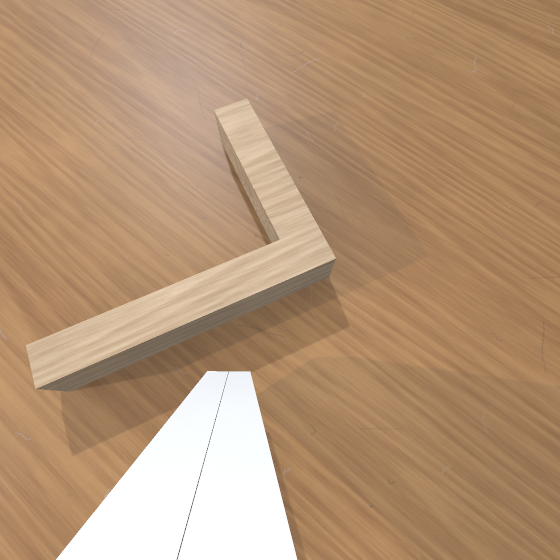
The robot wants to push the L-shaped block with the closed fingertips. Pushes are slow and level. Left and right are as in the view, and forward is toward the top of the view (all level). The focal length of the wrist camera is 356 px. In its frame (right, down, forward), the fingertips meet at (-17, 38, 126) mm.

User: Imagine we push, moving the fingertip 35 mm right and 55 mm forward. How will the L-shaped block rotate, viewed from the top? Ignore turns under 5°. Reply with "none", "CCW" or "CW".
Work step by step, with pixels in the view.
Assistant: The push goes from (230, 386) to (323, 245).
In the view, it goes mostly up.
The center of mass is at (222, 253).
The push's line passes right of the center of mass.
Pushing up, right of the center of mass, turns it counterclockwise.
Answer: CCW

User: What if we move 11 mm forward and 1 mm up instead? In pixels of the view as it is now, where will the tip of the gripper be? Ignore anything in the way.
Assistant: (231, 356)

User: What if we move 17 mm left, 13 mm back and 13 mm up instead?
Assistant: (167, 429)

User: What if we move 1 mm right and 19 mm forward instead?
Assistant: (235, 334)
